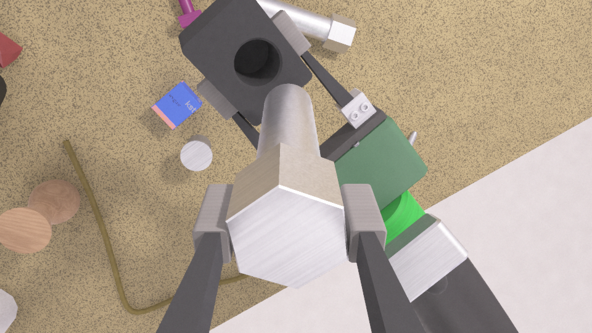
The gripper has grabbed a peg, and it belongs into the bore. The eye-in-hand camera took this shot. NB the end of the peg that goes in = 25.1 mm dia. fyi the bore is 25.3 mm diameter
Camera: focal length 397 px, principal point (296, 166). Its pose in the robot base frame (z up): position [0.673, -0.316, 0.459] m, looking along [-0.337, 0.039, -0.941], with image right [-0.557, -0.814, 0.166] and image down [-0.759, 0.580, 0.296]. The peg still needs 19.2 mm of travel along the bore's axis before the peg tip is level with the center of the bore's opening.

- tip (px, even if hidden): (288, 105)
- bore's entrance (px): (257, 64)
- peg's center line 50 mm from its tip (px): (288, 146)
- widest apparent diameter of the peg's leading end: 40 px
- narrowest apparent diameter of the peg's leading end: 38 px
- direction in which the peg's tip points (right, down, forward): [-0.02, -0.48, 0.88]
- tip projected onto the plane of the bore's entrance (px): (278, 94)
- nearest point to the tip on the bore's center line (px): (266, 74)

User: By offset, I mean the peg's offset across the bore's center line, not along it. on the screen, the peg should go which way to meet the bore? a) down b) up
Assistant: b

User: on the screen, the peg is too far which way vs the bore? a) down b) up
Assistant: a

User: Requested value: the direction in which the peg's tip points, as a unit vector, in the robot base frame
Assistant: [0.08, -0.23, -0.97]

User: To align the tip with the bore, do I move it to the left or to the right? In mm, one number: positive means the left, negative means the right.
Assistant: 11.2

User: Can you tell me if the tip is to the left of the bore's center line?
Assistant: no

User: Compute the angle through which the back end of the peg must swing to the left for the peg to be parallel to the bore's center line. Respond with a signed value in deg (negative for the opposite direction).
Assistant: -16

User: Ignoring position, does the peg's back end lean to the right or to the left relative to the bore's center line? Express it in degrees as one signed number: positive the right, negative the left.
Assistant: -16

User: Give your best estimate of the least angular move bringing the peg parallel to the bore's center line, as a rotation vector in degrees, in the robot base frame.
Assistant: [13, -10, 3]
